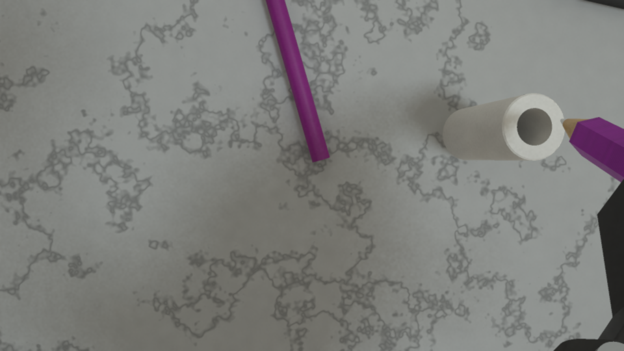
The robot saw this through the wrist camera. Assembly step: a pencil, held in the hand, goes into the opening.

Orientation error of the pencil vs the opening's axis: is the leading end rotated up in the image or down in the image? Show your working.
Leading end at [562, 120]
20 mm back along its center line: [599, 141]
If it were straight, that would be at [618, 113]
The difference has a component of 25.8 px down in the image
At about 4.92 px/mm, that's 25.8 / 4.92 = 5.2 mm
Its rear end leans asin(5.2 / 20) = 15° that way, so its leading end points up in the image
Answer: up

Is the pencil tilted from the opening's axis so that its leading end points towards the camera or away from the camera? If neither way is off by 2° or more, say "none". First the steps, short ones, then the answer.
Leading end at [562, 120]
20 mm back along its center line: [599, 141]
If it were straight, that would be at [618, 113]
The difference has a component of 18.7 px towards the camera
At about 4.54 px/mm, that's 18.7 / 4.54 = 4.1 mm
Its rear end leans asin(4.1 / 20) = 12° that way, so its leading end points away from the camera
Answer: away
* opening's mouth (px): [534, 126]
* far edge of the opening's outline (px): [552, 124]
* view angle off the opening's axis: 29°
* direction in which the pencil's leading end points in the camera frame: [0.05, -0.31, 0.95]
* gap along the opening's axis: 12.7 mm
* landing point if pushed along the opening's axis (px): [533, 123]
